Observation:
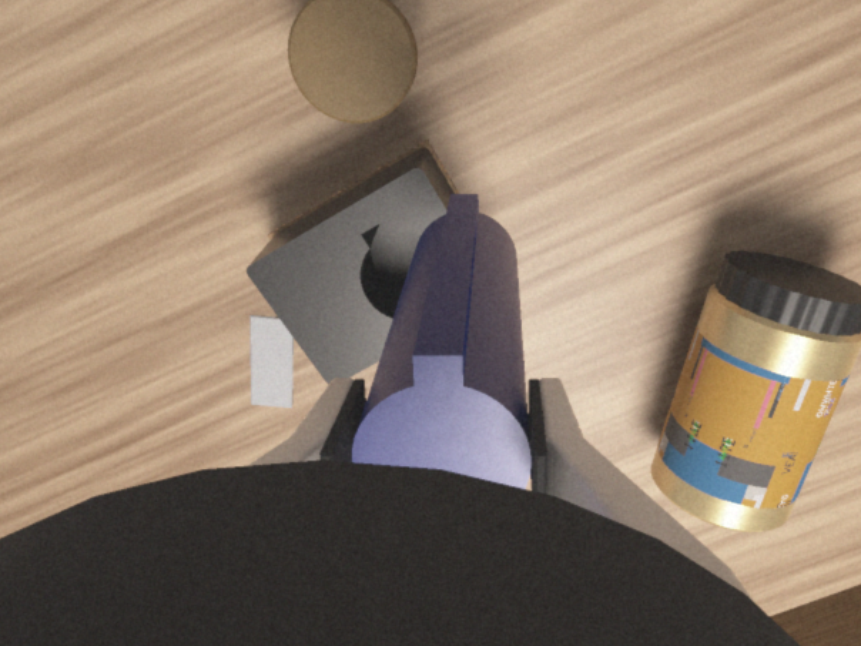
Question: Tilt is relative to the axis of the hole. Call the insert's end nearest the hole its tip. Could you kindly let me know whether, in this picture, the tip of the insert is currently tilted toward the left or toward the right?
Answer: The tip is tilted toward the right.
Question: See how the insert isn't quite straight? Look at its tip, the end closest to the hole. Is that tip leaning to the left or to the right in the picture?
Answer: Right
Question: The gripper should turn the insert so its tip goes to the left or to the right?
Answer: So the tip goes to the left.
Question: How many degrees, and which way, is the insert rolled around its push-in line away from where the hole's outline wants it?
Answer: 29° clockwise.
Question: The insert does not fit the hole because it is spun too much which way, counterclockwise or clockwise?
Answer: clockwise
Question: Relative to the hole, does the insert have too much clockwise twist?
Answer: Yes.
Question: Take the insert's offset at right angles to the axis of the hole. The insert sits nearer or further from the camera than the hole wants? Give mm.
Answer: Nearer, 23.6 mm.
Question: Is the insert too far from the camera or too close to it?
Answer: Too close to the camera, by 23.6 mm.
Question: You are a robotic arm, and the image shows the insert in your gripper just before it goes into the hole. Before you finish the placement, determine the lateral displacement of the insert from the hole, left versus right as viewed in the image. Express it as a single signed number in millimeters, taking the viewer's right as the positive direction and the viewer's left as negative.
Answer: +17.5 mm
